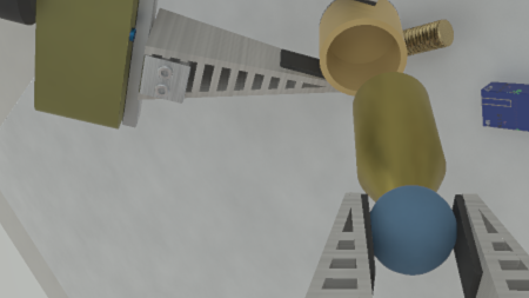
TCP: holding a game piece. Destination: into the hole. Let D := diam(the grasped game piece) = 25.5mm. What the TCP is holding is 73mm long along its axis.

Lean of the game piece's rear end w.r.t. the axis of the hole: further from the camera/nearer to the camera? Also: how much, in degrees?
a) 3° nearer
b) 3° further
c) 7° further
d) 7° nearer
a
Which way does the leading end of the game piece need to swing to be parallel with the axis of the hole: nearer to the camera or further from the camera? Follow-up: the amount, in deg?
3° nearer
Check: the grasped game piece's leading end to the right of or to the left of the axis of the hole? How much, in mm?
7.1 mm right
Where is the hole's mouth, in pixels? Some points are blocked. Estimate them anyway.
(363, 59)
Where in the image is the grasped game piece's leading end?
(390, 105)
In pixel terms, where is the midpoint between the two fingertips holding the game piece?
(408, 209)
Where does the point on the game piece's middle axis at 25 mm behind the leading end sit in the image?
(397, 148)
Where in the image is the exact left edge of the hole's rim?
(326, 65)
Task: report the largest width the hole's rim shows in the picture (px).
75
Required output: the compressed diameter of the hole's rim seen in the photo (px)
66
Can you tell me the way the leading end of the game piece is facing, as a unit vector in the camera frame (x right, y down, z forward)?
[0.00, -0.62, 0.79]
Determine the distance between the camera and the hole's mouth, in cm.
23.9 cm
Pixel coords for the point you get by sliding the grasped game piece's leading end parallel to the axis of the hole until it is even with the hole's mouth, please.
(382, 58)
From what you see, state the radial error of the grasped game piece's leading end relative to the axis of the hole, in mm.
7.2
